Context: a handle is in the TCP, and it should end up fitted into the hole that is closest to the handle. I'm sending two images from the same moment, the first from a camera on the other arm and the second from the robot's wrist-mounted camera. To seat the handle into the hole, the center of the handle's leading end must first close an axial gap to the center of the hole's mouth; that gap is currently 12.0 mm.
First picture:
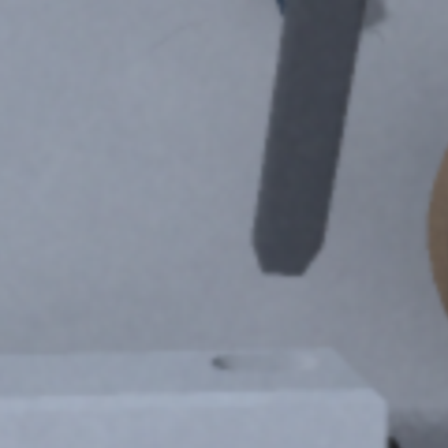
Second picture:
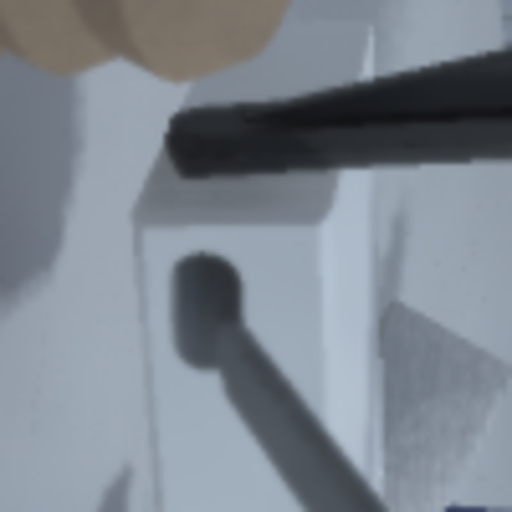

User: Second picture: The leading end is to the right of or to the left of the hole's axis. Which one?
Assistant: right

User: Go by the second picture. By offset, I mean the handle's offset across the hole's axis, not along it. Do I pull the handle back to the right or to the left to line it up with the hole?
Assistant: left

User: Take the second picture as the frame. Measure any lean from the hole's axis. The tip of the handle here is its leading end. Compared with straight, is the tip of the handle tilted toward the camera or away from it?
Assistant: The tip is tilted 10° away from the camera.

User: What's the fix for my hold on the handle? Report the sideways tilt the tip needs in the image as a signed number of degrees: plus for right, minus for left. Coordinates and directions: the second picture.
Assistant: 18°

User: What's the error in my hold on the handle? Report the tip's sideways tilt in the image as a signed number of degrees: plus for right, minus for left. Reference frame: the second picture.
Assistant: -18°

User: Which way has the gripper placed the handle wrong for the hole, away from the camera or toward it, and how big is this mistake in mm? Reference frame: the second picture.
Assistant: Toward the camera, 2 mm.

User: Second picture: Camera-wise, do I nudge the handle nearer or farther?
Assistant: farther
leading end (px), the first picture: (282, 271)
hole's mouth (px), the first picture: (266, 362)
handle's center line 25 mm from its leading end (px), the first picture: (313, 77)
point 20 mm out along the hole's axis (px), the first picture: (267, 201)
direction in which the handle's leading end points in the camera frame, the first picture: [-0.06, 0.89, 0.46]
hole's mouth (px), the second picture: (206, 312)
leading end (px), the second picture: (226, 347)
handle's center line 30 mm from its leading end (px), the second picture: (307, 460)
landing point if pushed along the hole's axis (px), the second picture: (239, 301)
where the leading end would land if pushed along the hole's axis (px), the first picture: (281, 369)
